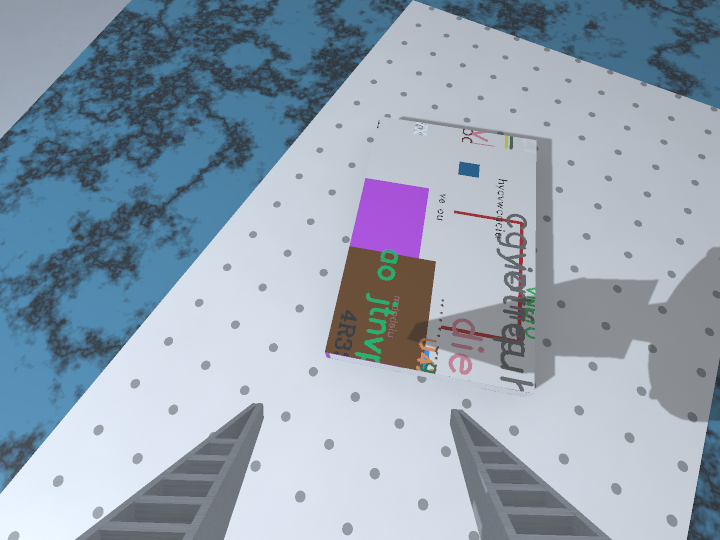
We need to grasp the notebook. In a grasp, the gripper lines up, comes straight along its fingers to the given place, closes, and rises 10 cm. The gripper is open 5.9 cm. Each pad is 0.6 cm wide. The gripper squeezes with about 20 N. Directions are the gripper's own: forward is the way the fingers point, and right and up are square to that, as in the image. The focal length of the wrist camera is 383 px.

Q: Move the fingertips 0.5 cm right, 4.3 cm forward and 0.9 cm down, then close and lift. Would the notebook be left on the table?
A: Yes.

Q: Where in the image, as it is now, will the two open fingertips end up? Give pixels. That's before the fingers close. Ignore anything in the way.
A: [300, 367] and [437, 371]

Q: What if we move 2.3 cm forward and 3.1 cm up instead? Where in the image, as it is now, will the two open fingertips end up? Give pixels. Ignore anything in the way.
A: [276, 294] and [444, 299]

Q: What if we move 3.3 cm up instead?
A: [258, 313] and [460, 319]

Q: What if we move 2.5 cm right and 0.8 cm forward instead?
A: [344, 397] and [521, 402]

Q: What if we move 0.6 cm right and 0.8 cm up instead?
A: [281, 388] and [472, 393]

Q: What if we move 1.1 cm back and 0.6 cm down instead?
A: [254, 452] and [457, 458]

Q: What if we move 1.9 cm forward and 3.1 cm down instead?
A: [279, 449] and [432, 454]
